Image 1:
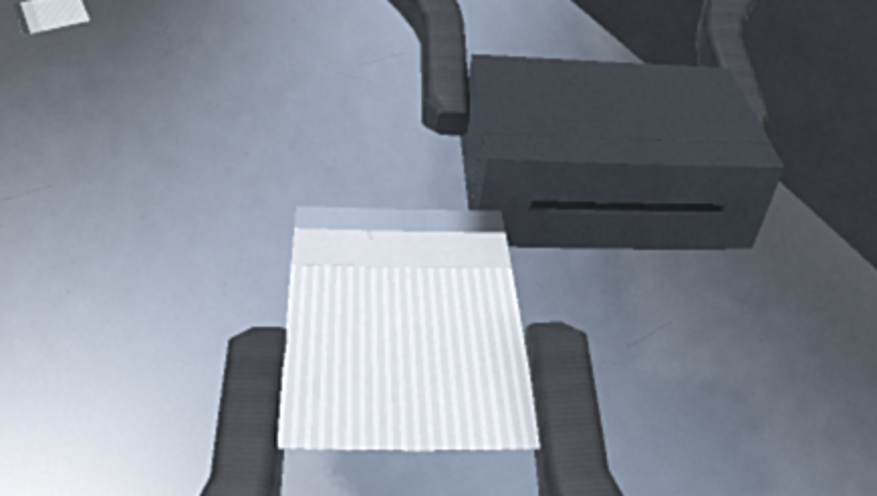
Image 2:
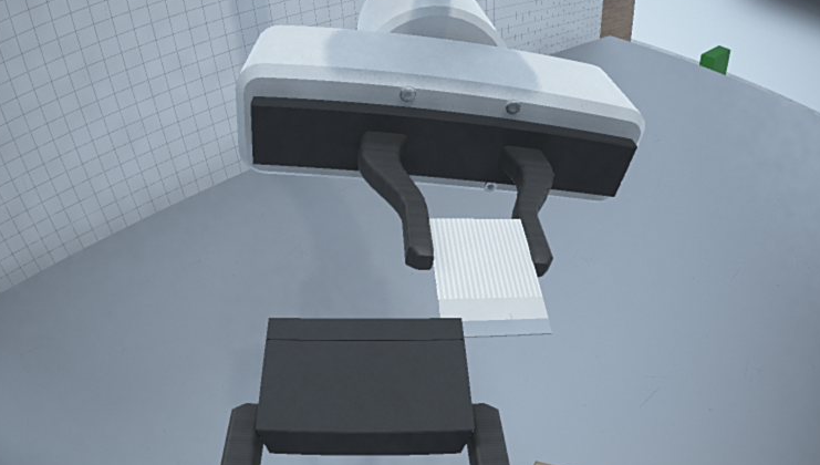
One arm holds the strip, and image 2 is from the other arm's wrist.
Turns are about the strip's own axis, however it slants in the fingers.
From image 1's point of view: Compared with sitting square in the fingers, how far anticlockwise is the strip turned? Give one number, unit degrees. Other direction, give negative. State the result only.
-4

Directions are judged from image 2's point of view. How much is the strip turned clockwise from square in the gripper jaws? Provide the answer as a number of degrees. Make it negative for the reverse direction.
-4

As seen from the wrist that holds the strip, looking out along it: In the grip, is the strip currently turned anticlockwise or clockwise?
clockwise

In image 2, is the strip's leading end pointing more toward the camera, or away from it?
toward
